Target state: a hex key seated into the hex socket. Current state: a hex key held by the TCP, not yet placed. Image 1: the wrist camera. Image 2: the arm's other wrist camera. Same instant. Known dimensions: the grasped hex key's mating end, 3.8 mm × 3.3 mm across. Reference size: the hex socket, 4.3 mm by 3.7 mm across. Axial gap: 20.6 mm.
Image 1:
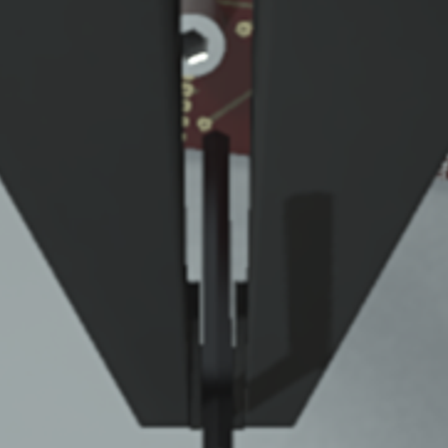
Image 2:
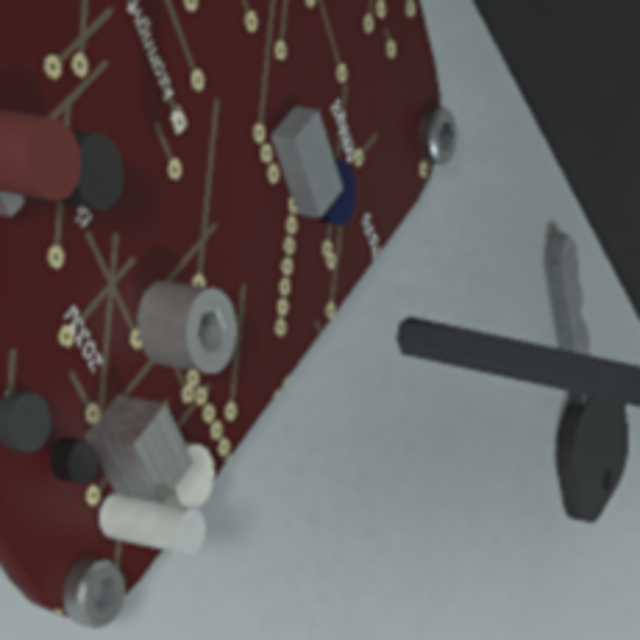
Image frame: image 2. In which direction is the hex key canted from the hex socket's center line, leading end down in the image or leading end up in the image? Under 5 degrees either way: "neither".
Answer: neither

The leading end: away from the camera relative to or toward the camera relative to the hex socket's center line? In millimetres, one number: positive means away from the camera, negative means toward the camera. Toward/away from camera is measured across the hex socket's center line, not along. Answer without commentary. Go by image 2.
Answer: 0.9

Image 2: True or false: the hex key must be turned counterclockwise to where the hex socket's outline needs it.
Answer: False

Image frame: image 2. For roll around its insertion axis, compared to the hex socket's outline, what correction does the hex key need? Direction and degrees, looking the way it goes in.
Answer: Clockwise 8°

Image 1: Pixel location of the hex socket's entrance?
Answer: (191, 45)

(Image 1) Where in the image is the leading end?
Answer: (215, 141)

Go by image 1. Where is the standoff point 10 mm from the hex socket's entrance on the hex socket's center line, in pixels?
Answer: (192, 94)

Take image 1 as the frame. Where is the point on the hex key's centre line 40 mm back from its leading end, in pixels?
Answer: (217, 401)

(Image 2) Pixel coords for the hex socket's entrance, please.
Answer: (212, 331)

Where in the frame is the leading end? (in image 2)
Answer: (403, 334)

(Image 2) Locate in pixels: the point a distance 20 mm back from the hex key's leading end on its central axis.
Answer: (594, 376)

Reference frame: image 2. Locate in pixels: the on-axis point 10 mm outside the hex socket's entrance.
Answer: (300, 346)

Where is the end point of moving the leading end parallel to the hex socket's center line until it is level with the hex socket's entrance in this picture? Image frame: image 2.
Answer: (219, 303)

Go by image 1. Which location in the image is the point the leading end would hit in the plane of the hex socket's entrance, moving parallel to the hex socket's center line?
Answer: (213, 37)

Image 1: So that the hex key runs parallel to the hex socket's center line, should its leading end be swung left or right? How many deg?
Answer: left, 1 degree

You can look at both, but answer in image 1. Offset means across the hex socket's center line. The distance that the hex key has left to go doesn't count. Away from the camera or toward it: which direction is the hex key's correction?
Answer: Away from the camera.
